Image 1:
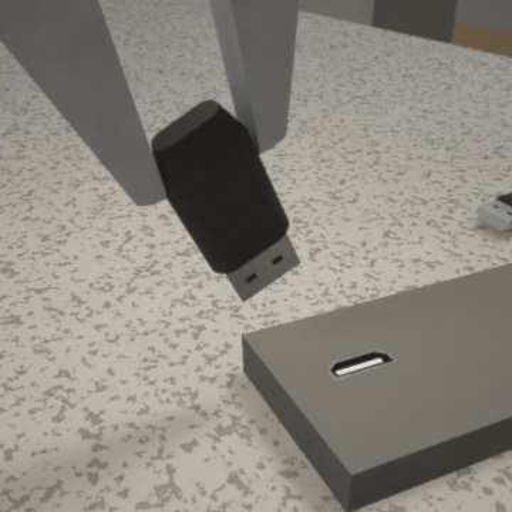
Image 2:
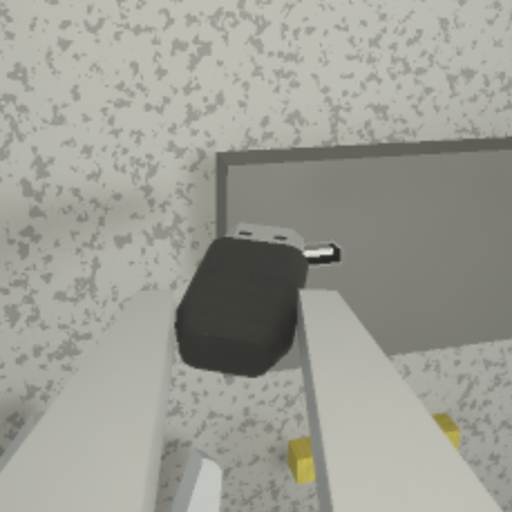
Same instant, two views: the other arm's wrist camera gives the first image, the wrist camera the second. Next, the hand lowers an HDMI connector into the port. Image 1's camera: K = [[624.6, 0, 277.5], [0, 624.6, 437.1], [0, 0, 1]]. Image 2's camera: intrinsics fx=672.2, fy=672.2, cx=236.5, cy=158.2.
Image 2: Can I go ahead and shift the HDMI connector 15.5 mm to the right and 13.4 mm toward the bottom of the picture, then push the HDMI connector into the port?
Not yet. Swing the HDMI connector's tail end 26° to the right and 4° toward the top of the picture, pivoting on its leading end. Then make that move, and push it straight in.
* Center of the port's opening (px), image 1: (360, 363)
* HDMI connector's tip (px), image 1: (267, 277)
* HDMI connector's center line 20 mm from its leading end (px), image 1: (225, 200)
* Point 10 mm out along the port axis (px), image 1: (364, 323)
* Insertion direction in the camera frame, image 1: [0.00, 0.73, 0.68]
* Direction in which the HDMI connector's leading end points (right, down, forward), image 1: [0.36, 0.48, 0.80]
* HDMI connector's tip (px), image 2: (266, 236)
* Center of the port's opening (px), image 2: (310, 255)
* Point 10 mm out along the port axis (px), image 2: (327, 275)
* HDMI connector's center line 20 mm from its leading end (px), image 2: (245, 294)
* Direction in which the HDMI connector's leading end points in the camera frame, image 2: [0.20, -0.34, 0.92]
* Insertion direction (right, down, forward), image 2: [-0.25, -0.27, 0.93]
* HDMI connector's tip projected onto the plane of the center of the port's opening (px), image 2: (241, 203)
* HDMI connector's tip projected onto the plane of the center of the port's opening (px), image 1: (268, 350)

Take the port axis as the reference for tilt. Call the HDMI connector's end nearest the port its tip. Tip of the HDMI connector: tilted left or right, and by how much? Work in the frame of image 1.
Right by 20°

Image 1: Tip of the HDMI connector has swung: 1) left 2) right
2
